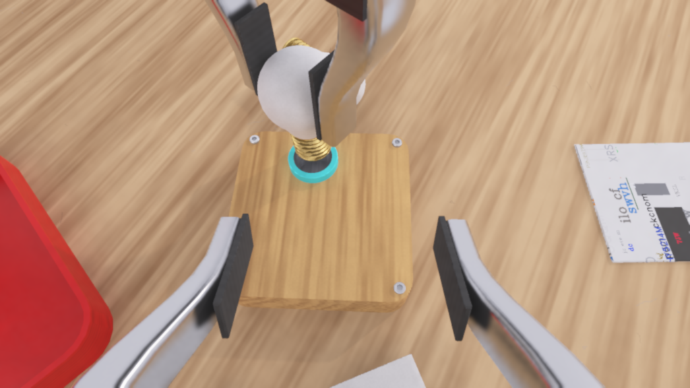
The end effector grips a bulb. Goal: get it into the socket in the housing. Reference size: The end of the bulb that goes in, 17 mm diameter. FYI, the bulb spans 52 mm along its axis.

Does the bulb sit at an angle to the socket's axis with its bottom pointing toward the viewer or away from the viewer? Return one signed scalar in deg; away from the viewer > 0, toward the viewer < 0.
0

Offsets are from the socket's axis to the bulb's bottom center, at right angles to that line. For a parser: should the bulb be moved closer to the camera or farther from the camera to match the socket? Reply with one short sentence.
It should be moved closer to the camera.

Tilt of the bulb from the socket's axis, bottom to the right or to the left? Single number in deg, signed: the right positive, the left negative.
2

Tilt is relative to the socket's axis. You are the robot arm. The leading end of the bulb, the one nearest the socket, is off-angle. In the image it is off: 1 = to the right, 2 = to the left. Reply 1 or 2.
1
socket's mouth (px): (312, 156)
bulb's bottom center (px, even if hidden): (313, 146)
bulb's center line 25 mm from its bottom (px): (305, 109)
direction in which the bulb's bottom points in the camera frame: [0.07, 0.48, 0.88]
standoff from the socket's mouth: 6.6 mm
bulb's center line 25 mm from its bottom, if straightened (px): (307, 109)
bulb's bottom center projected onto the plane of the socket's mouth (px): (314, 154)
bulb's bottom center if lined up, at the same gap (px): (311, 148)
